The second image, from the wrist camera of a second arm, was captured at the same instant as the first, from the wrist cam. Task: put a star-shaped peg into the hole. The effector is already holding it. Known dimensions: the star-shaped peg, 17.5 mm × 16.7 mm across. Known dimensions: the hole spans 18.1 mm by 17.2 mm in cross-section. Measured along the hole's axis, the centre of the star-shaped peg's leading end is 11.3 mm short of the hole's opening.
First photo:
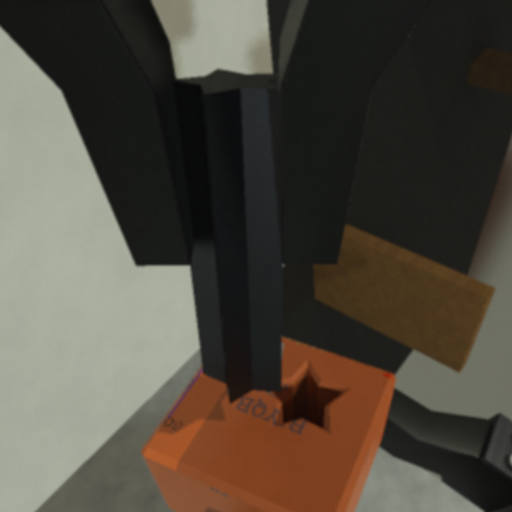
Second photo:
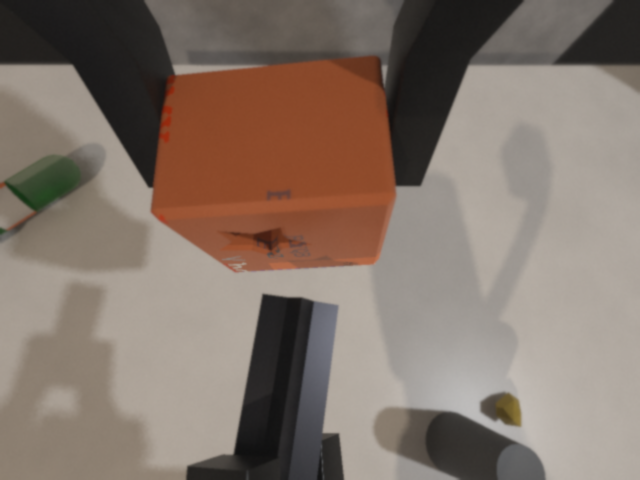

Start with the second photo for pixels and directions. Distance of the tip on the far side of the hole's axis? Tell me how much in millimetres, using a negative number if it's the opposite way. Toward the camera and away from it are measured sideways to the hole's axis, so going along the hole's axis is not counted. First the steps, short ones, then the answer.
The second photo: tip at (300, 300), hole at (261, 242)
The first photo: tip at (246, 374), hole at (303, 396)
Let g be the gap along the axis, d the offset away from the second photo's camera, and s the offset to the right in the second photo
s ≈ 8.6 mm
In the second photo it looks 13.3 mm out along the axis: 0.95 g + 0.3 d - 0.02 s = 13.3
In the first photo it looks -12.3 mm across the axis (right is positive): -0.83 d - 0.56 s = -12.3
Solving: g = 11.3 mm, d = 9.0 mm
=> 9.0
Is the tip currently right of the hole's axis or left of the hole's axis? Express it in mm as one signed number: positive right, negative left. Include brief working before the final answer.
Tip at (300, 300), hole at (261, 242)
Gap along the axis ≈ 11.3 mm
Pushed straight in, it lands at (299, 253)
Its miss has a component of 37.5 px right
Scale that way ≈ 4.36 px/mm
Offset = 37.5 / 4.36 = 8.6 mm
=> 8.6
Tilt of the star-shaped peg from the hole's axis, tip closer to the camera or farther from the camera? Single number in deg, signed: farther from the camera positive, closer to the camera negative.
-5
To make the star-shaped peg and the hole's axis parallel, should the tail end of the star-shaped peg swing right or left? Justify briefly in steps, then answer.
Tip at (300, 300)
30 mm back along its center line: (278, 440)
If it were straight, that would be at (303, 444)
The difference has a component of 24.3 px left
At about 4.77 px/mm, that's 24.3 / 4.77 = 5.1 mm
Its tail end leans asin(5.1 / 30) = 10° that way, so its tip points right
=> right
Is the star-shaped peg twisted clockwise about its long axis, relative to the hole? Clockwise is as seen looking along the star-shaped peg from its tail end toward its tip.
no
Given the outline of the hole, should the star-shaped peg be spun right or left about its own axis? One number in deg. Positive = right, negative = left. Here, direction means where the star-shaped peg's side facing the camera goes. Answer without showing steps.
25
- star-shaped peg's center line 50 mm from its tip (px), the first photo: (234, 128)
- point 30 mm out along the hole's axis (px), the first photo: (304, 305)
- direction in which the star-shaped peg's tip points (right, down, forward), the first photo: [-0.01, 0.79, 0.61]
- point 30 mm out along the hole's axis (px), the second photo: (259, 392)
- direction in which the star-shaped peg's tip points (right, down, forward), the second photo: [0.14, -0.96, 0.24]
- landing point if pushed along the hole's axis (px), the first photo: (250, 403)
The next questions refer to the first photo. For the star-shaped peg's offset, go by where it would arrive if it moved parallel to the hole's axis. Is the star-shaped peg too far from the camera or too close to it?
Too close to the camera, by 1.0 mm.
